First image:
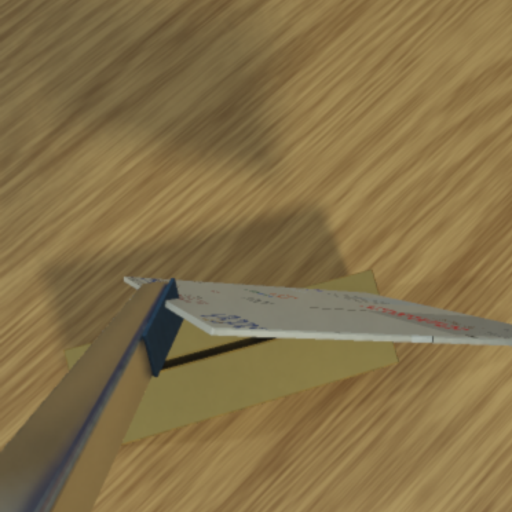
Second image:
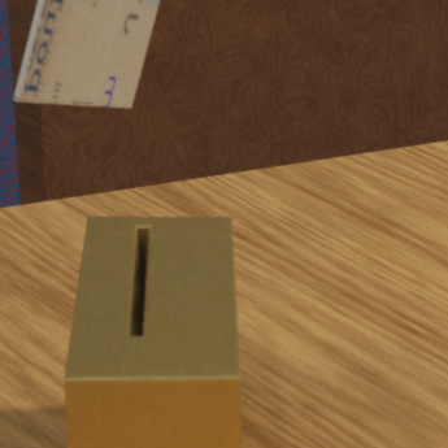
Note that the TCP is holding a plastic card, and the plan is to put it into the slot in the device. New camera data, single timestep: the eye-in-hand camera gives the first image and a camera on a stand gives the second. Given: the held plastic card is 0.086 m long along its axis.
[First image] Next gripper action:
Swing the plastic card's top 15° left and 12° up in the image, pivoting on its leading end. Turn it 18° counterclockwise, as seen from its top. Shift the plastic card 2 mm right and 9 mm down in the image. Then slide it straight in.
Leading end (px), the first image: (253, 287)
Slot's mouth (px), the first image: (260, 338)
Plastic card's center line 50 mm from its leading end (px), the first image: (331, 310)
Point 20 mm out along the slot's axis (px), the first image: (260, 331)
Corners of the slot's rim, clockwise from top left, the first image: (149, 364), (360, 306), (362, 314), (152, 372)
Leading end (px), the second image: (76, 105)
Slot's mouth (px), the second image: (139, 276)
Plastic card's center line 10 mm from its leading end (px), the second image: (92, 45)
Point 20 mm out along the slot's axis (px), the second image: (135, 163)
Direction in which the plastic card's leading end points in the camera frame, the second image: [-0.30, 0.94, 0.18]
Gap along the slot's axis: 30 mm
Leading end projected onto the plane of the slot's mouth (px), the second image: (85, 274)
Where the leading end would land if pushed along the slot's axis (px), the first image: (253, 304)
